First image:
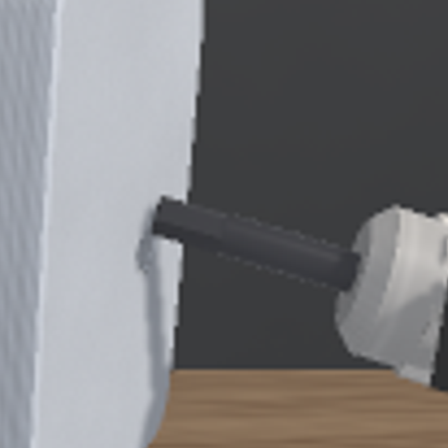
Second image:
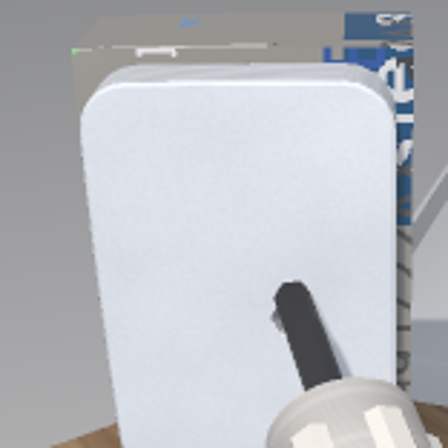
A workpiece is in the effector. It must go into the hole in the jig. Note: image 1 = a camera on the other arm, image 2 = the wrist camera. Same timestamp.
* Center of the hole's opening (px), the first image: [145, 251]
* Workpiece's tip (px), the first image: [155, 214]
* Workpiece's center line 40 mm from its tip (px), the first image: [417, 293]
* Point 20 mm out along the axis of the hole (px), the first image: [277, 275]
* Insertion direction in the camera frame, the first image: [-0.91, -0.22, 0.36]
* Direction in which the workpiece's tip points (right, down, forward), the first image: [-0.96, -0.28, 0.03]
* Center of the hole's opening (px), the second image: [291, 318]
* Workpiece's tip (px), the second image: [291, 293]
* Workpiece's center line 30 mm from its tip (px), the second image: [336, 419]
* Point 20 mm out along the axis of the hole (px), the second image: [281, 385]
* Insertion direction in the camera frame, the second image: [0.00, -0.39, 0.92]
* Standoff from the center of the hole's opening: 0.09 cm
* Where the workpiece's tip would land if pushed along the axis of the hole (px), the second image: [291, 290]
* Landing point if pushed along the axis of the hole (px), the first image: [148, 213]

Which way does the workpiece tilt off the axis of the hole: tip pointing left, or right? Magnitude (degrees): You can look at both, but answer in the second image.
Left, 18°

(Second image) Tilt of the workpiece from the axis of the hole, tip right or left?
Left

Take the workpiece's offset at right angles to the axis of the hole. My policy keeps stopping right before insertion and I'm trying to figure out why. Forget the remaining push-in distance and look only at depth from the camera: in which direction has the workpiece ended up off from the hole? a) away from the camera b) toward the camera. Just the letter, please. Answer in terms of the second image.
b

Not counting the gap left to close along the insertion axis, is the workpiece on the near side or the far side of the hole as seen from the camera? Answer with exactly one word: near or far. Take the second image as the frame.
near

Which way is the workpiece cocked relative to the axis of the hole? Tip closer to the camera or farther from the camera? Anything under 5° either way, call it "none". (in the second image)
Closer

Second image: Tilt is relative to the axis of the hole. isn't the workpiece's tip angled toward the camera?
yes

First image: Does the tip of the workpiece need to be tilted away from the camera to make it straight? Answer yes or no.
yes

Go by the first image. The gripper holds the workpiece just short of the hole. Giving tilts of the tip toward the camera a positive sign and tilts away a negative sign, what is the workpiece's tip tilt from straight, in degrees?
+19°
